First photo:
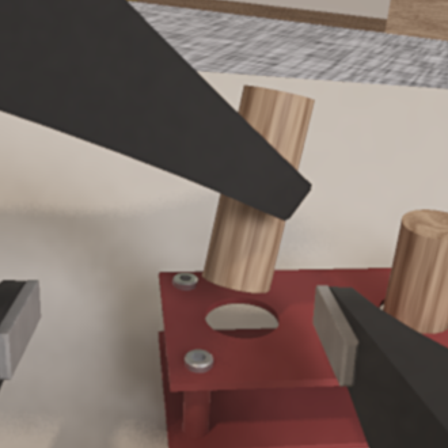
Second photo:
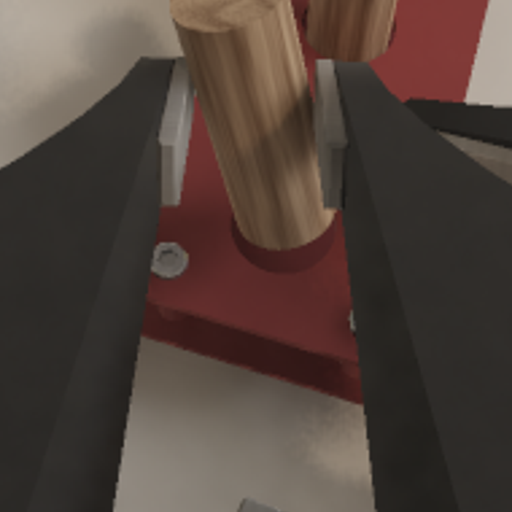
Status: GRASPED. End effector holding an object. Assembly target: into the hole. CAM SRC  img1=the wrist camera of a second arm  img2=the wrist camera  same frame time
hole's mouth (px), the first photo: [242, 317]
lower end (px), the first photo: [235, 282]
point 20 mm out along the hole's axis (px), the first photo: [249, 228]
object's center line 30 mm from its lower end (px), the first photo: [271, 126]
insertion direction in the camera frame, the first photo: [-0.03, 0.85, 0.52]
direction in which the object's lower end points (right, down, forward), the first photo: [-0.20, 0.95, 0.23]
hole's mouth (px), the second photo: [283, 224]
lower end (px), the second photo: [286, 210]
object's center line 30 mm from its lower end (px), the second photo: [238, 36]
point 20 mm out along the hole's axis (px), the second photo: [289, 155]
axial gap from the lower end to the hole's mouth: 0.0087 m
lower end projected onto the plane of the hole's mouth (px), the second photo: [283, 237]
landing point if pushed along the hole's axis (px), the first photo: [233, 319]

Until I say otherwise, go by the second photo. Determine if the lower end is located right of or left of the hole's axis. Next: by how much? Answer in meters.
right, 0.0002 m

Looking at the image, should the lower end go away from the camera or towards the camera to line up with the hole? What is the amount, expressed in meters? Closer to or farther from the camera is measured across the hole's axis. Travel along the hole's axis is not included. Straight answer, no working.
away, 0.0021 m

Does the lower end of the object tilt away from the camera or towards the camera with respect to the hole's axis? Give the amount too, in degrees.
towards, 15°

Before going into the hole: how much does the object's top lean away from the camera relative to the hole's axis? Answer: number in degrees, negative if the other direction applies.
15

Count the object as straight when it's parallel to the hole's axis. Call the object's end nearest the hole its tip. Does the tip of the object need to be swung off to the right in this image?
No.

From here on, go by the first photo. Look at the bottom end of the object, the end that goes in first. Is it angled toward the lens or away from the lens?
toward
